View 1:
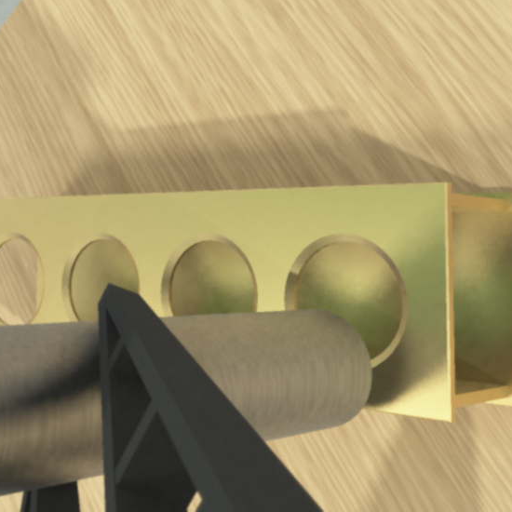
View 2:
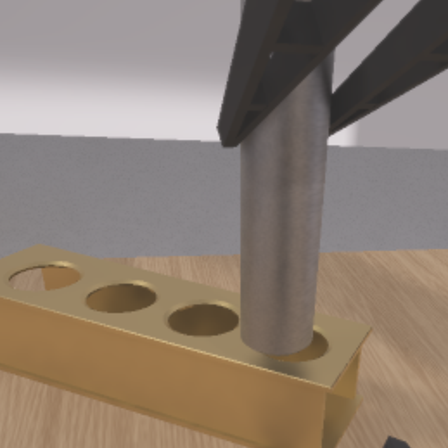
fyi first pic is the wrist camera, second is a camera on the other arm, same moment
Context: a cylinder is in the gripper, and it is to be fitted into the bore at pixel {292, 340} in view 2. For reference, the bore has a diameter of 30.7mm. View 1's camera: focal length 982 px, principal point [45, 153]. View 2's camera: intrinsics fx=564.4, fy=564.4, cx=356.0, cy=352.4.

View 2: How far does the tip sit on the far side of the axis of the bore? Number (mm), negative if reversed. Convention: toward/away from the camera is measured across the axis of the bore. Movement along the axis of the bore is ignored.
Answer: -14
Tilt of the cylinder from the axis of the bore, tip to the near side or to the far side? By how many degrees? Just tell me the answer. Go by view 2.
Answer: 1° to the far side
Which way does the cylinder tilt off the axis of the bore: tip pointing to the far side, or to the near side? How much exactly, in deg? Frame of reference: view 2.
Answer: 1° to the far side
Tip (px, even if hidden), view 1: [322, 367]
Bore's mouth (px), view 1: [342, 302]
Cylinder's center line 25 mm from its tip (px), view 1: [263, 375]
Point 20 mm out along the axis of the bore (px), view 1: [297, 303]
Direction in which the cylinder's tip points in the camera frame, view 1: [0.73, 0.08, 0.68]
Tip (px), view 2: [276, 339]
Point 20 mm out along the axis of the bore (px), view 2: [295, 298]
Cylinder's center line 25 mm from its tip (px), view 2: [278, 282]
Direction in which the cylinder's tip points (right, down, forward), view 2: [-0.11, 0.84, 0.52]
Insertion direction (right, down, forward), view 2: [-0.10, 0.85, 0.52]
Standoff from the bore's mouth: 8 mm
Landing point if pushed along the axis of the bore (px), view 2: [276, 357]
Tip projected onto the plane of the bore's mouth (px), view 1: [340, 365]
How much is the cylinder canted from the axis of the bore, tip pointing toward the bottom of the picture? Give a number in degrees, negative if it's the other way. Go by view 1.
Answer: 0
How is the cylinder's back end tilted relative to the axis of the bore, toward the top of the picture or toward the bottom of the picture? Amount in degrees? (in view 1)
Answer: 0°
